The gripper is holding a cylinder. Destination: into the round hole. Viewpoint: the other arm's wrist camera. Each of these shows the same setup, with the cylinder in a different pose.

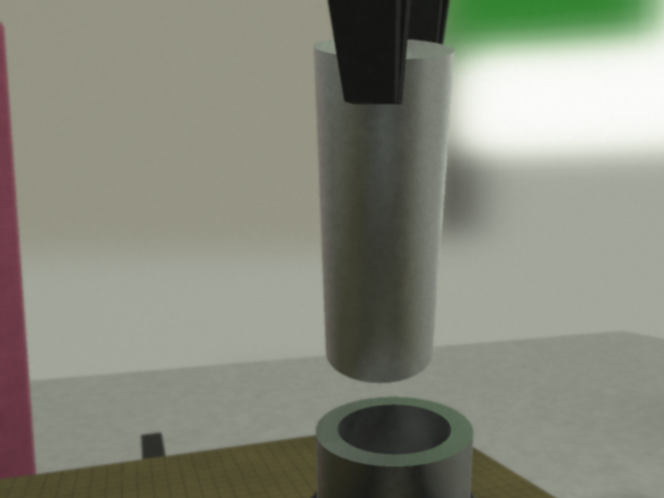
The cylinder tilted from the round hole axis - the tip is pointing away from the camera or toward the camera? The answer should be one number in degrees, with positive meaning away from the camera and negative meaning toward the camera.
17
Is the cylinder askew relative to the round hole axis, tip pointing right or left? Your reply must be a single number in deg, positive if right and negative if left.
-1
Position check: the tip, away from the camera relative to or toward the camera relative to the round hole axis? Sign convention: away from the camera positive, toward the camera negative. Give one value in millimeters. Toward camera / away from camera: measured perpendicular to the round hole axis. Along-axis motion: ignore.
5
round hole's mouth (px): x=394, y=427
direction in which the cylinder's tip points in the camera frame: [-0.04, 0.86, 0.51]
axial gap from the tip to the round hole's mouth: 9 mm

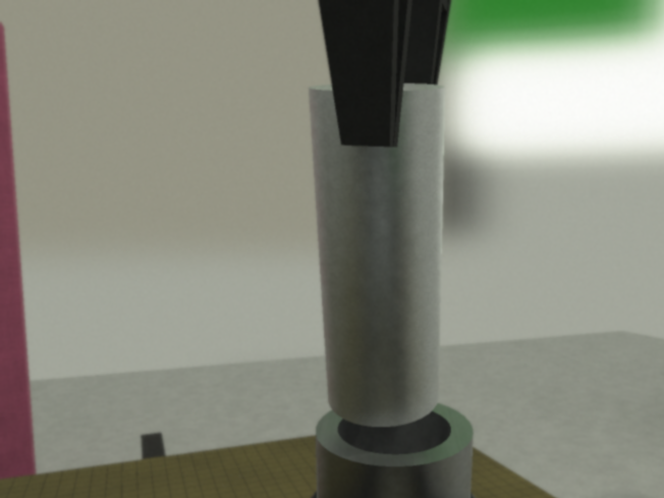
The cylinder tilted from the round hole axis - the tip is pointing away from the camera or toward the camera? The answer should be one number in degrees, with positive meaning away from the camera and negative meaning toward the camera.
9
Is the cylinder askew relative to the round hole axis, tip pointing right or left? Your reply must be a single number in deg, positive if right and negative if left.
1
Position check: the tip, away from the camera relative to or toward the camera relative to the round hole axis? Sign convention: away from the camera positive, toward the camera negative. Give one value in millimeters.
1
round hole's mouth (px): x=394, y=427
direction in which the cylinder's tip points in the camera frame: [0.00, 0.92, 0.39]
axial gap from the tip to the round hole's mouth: 4 mm

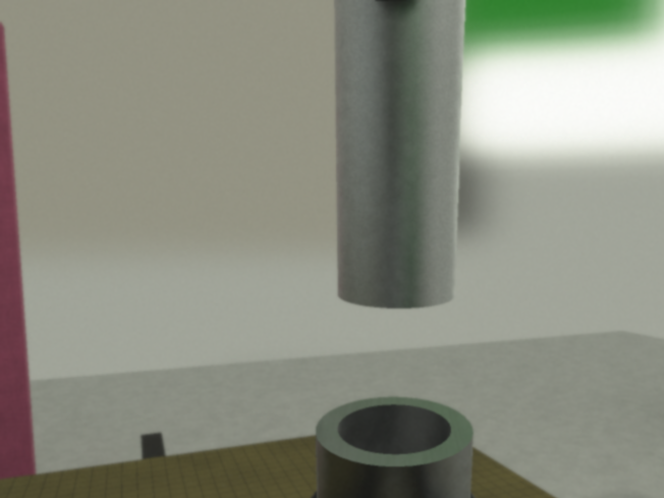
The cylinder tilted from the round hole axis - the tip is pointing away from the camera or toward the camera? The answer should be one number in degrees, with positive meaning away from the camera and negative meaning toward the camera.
0
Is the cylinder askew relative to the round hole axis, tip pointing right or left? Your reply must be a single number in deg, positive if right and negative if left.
0
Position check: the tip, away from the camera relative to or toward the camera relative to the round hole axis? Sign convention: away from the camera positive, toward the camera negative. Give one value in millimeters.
0
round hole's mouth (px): x=394, y=427
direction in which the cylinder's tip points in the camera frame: [-0.02, 0.97, 0.24]
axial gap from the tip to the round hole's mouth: 18 mm

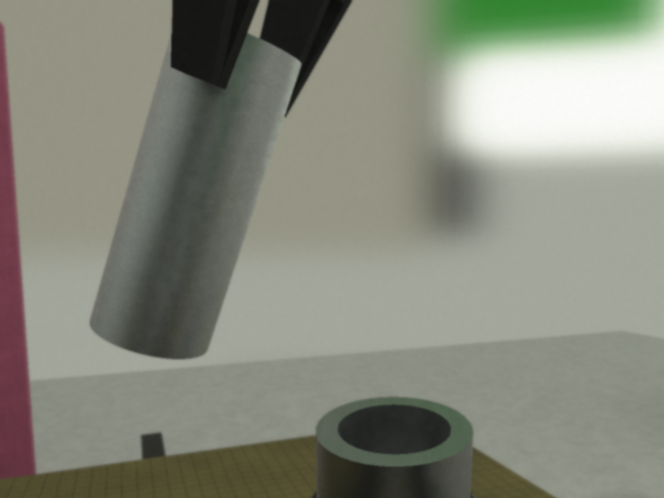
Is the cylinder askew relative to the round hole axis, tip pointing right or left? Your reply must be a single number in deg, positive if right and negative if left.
-20
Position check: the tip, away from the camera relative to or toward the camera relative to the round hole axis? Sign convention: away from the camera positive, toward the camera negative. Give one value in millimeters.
8
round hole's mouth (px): x=394, y=427
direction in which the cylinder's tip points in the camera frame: [-0.36, 0.92, 0.19]
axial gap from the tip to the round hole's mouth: 12 mm

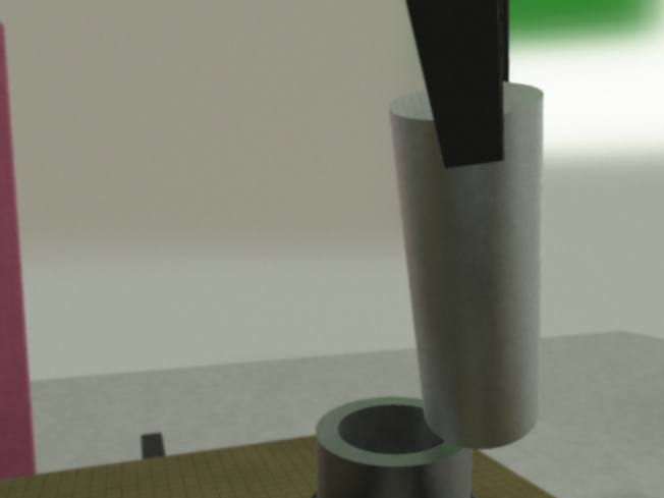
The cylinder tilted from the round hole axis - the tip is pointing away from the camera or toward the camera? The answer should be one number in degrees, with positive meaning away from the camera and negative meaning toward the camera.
18
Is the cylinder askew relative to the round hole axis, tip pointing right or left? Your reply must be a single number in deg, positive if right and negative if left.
6
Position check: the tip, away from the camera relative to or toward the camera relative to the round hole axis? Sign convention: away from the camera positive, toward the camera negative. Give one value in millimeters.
-1
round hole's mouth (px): x=394, y=427
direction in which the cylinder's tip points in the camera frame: [0.10, 0.85, 0.52]
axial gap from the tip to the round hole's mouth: 4 mm

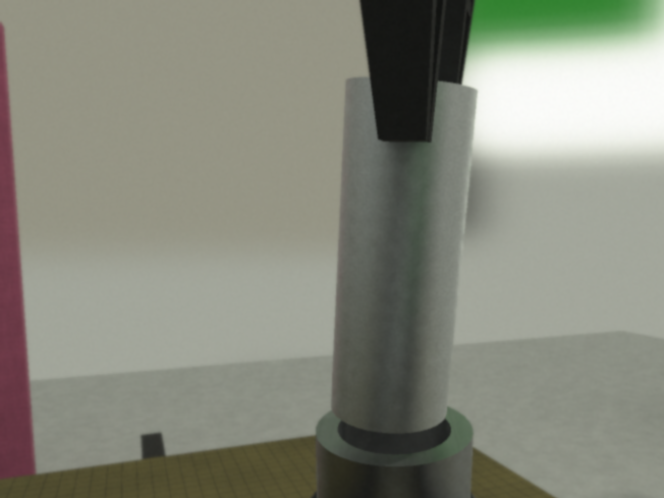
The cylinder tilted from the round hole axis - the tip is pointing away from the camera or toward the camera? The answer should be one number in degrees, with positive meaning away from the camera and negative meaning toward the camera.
1
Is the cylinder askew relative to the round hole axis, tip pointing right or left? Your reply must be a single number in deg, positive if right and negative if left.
-3
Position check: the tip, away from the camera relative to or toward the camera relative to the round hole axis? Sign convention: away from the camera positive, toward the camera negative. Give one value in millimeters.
-3
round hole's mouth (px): x=394, y=427
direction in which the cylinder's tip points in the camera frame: [-0.07, 0.97, 0.25]
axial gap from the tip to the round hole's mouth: 4 mm

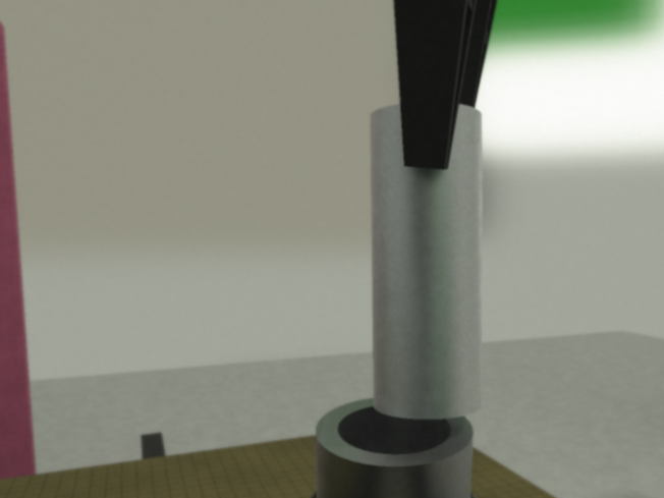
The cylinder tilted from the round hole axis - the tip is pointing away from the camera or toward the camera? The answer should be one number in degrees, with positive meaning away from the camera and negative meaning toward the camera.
-10
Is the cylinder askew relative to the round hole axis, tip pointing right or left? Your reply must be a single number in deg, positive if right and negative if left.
2
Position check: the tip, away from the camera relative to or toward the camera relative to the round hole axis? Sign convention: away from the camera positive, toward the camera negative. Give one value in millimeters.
3
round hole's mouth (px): x=394, y=427
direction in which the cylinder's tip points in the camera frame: [0.01, 1.00, 0.08]
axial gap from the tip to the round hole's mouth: 2 mm
